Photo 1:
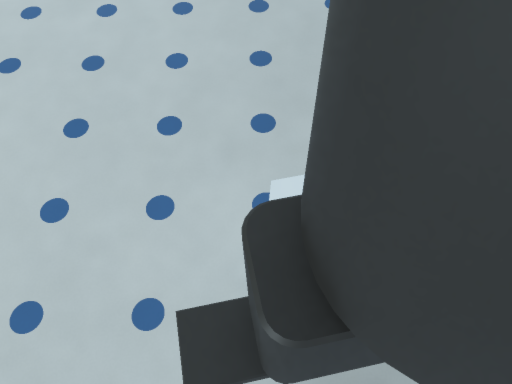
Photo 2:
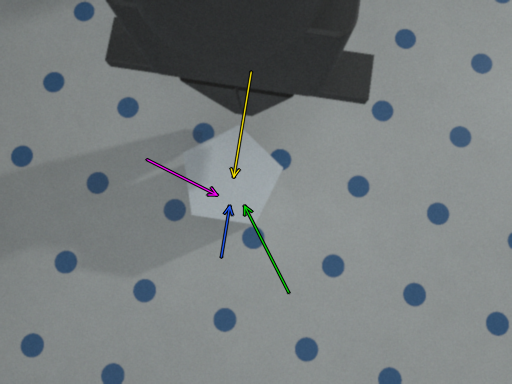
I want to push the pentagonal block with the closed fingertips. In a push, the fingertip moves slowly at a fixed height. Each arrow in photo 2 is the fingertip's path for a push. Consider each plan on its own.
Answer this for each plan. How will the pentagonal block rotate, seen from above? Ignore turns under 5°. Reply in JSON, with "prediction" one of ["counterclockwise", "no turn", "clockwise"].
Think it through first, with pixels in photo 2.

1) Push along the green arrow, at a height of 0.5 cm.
Center of mass: (232, 181)
Path: (288, 292) to (244, 206)
Looking along the push, its line passes 0.1 cm left of the center of mass.
That leaves almost no lever to turn it.
Answer: {"prediction": "no turn"}

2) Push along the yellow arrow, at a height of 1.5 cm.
Center of mass: (232, 181)
Path: (251, 71) to (233, 176)
The line of the push goes through the center of mass.
That leaves almost no lever to turn it.
Answer: {"prediction": "no turn"}
